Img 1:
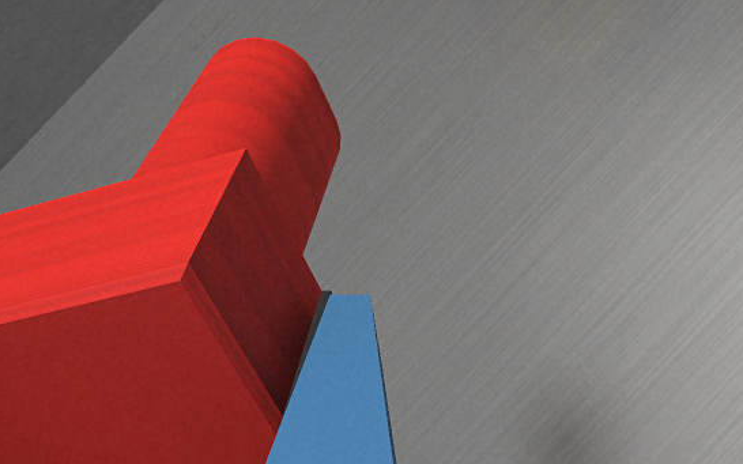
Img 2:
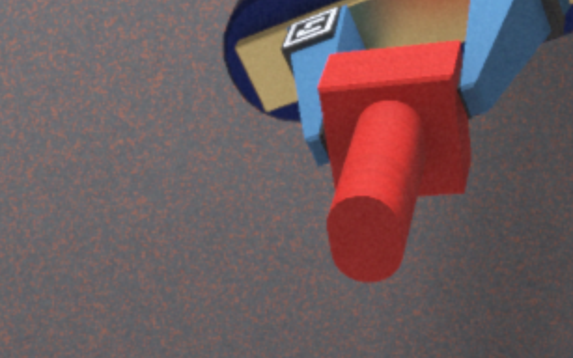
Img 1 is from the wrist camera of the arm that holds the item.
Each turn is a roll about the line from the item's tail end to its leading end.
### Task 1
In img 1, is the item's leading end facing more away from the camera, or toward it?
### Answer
away
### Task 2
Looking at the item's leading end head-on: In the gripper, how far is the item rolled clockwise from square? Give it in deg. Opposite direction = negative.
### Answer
+14
